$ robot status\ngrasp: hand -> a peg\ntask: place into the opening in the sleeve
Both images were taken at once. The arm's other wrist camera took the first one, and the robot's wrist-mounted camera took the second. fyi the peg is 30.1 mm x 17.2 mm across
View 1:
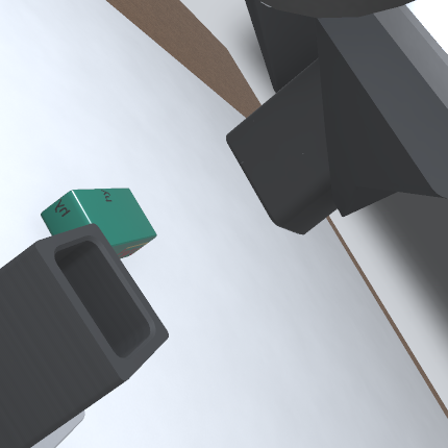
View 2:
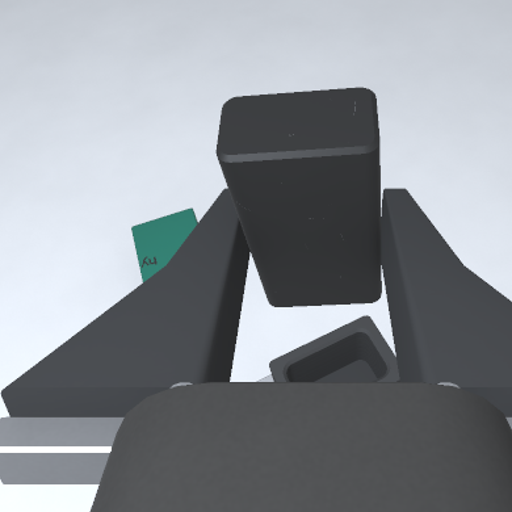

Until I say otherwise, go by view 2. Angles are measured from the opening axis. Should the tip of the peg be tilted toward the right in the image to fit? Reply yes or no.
no
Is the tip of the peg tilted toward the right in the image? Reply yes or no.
yes
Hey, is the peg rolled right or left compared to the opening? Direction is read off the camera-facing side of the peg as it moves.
left
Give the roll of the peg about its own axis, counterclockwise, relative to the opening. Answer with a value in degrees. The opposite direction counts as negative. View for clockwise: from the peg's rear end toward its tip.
-27
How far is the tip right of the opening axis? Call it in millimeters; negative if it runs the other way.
-1
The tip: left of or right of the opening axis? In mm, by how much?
left, 1 mm
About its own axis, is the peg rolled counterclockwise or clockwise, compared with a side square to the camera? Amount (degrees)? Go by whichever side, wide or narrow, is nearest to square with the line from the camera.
clockwise, 8°
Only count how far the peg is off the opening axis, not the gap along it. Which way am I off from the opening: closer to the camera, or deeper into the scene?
Deeper into the scene.
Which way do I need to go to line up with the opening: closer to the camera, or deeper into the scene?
Closer to the camera.
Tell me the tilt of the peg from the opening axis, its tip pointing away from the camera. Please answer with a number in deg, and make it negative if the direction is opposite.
3
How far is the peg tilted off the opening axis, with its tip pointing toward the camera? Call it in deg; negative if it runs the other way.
-3
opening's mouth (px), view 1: (108, 293)
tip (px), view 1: (262, 185)
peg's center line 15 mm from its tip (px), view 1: (307, 149)
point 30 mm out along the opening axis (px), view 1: (199, 226)
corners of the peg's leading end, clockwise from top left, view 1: (223, 137), (253, 155), (301, 235), (273, 224)
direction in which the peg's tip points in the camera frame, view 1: [-0.77, 0.63, 0.12]
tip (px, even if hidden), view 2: (324, 278)
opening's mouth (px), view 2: (336, 368)
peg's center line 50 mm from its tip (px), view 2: (302, 152)
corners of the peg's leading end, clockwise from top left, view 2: (273, 256), (375, 251), (378, 301), (271, 306)
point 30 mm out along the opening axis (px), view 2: (332, 325)
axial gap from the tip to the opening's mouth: 48 mm
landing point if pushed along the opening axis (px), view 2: (332, 356)
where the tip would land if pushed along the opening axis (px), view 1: (118, 289)
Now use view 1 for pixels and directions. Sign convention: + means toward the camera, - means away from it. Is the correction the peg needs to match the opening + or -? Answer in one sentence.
The correction is +.
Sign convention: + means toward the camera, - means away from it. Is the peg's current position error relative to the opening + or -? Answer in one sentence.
The error is -.
